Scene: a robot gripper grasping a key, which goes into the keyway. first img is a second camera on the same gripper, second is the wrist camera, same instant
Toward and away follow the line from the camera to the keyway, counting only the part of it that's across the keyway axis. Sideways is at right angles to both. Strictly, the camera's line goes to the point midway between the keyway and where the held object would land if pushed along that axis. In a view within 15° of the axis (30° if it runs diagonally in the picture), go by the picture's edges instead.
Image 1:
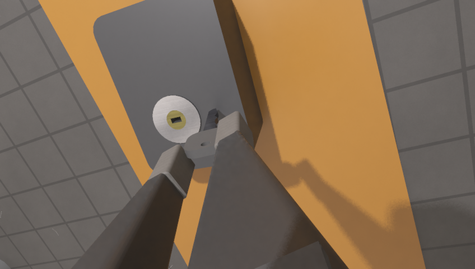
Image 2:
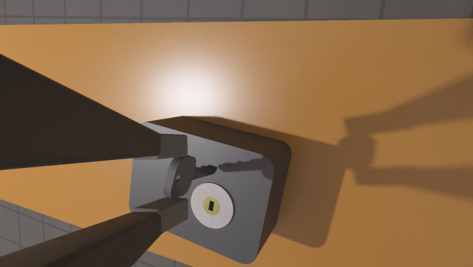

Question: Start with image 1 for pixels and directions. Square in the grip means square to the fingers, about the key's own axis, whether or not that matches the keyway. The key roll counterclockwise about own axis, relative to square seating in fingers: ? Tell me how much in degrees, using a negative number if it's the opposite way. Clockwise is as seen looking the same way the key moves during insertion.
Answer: -16
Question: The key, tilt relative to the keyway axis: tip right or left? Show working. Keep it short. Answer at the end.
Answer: Tip at (215, 110)
50 mm back along its center line: (206, 150)
If it were straight, that would be at (182, 149)
The difference has a component of 23.4 px right
At about 2.39 px/mm, that's 23.4 / 2.39 = 9.8 mm
Its rear end leans asin(9.8 / 50) = 11° that way, so its tip points left
So: left
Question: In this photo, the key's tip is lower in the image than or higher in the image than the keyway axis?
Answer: higher
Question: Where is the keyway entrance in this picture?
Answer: (176, 120)
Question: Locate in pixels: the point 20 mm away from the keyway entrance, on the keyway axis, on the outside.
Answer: (161, 132)
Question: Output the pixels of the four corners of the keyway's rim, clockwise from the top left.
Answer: (170, 118), (180, 116), (182, 121), (172, 123)
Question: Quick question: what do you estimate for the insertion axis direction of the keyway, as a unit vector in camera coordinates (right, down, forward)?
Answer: [0.20, -0.38, 0.90]
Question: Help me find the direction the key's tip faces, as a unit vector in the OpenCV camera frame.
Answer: [0.00, -0.39, 0.92]
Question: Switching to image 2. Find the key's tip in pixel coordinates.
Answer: (215, 167)
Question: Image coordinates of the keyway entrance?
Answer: (211, 205)
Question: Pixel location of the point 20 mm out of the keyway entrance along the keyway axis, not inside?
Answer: (194, 219)
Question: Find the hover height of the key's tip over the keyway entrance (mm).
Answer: 1.4 mm
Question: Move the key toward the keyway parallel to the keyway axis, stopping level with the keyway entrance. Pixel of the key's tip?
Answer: (216, 167)
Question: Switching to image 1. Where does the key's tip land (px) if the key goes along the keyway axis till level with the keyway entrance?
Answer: (215, 110)
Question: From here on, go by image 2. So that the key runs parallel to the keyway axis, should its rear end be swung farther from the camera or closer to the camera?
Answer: farther
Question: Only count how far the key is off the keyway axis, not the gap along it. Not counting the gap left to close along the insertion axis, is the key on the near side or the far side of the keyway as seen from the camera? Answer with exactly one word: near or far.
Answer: near
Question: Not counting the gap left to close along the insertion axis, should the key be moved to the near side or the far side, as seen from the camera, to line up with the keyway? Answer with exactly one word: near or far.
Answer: far
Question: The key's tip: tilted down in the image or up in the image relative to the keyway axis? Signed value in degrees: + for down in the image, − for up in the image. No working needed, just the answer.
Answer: 5
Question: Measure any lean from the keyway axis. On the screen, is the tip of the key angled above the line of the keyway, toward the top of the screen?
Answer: No
